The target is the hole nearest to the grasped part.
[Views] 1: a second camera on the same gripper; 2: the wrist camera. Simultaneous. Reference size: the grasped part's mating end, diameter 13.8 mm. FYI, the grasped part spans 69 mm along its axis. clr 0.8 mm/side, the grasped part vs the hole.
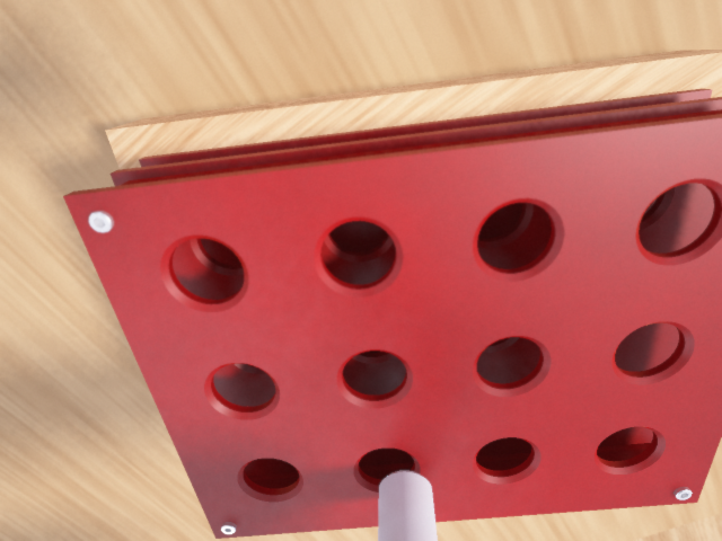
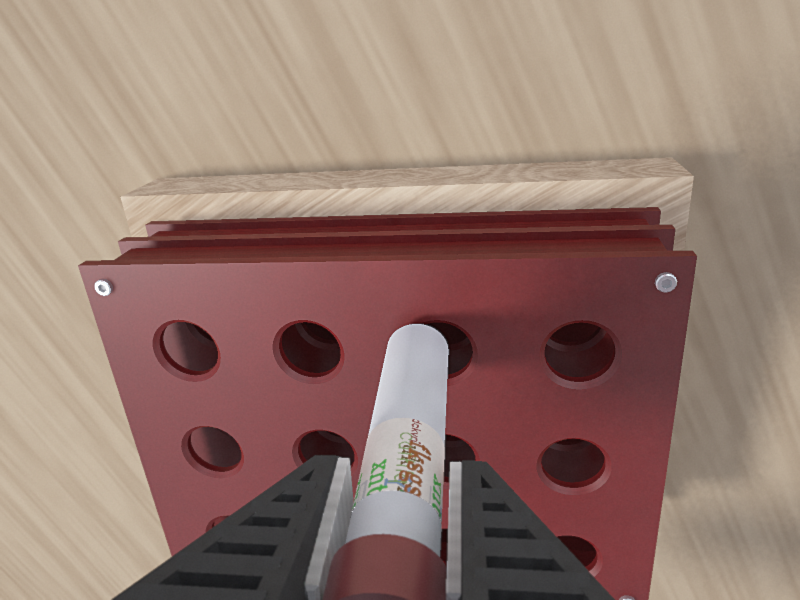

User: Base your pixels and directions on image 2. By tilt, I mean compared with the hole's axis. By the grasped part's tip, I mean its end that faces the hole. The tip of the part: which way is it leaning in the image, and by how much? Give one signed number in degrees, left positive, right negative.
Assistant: 3°
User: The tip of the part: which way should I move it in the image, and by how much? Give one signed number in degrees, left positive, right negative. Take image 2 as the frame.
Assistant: -3°
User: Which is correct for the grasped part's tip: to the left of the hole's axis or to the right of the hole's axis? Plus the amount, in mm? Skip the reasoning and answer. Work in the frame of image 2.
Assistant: 5 mm left
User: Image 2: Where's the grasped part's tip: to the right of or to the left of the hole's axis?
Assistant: Left
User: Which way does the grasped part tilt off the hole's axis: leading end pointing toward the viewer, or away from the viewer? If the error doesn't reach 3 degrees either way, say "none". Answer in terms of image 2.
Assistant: none
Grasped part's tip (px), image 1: (405, 486)
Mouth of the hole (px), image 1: (386, 471)
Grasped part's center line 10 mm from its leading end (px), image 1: (406, 523)
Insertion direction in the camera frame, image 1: [0.00, -0.45, 0.89]
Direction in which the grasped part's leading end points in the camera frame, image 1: [0.05, -0.43, 0.90]
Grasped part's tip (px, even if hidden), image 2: (417, 348)
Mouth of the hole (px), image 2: (439, 354)
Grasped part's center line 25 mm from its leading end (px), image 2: (409, 417)
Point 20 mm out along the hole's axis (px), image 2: (430, 404)
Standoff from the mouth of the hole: 3 mm
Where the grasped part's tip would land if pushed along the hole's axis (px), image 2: (419, 342)
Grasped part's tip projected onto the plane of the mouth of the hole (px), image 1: (404, 477)
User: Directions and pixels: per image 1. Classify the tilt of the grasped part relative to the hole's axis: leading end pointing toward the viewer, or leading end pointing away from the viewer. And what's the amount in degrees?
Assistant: 2 degrees away
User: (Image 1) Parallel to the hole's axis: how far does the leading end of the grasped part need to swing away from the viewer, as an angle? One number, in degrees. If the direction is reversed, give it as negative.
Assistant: -2
